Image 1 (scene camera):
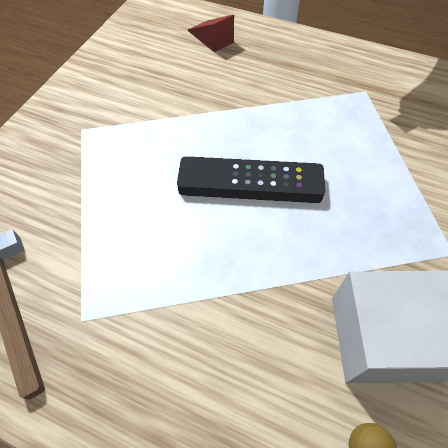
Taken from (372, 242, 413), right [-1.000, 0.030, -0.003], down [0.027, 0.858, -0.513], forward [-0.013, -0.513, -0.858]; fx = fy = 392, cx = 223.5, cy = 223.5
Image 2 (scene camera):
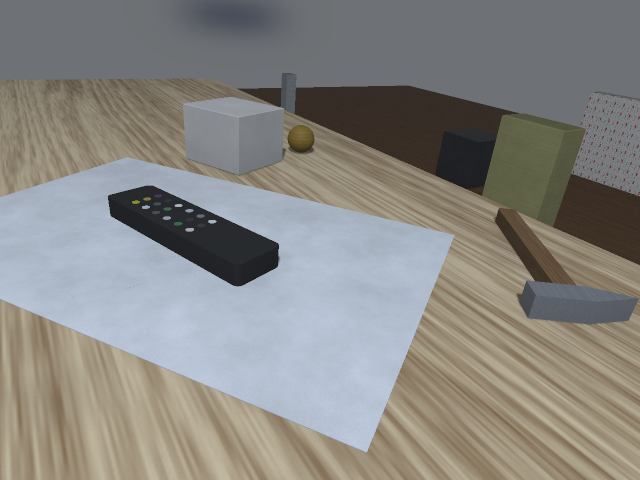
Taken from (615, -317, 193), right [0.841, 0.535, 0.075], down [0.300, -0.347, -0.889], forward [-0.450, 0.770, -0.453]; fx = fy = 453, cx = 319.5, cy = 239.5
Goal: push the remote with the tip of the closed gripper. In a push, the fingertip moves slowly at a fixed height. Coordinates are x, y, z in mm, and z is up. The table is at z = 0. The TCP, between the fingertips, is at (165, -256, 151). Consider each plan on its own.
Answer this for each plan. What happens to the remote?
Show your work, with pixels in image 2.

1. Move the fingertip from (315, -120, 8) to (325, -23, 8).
Center of mass: (187, 228)
Path: (123, 247) to (216, 214)
Looking along the push, its line passes 9 mm left of the center of mass.
Pushing on the left turns it clockwise.
Answer: It slides, and turns clockwise by about 35° (seen from above).

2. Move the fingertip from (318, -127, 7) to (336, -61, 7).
Center of mass: (187, 228)
Path: (117, 252) to (195, 232)
Looking along the push, its line passes 5 mm right of the center of mass.
Pushing on the right turns it counterclockwise.
Answer: It slides, and turns counterclockwise by about 20° (seen from above).

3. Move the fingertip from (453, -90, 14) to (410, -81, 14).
Center of mass: (187, 228)
Path: (279, 284) to (243, 260)
The line of the push goes through the center of mass.
That leaves almost no lever to turn it.
Answer: It slides along with almost no turn.
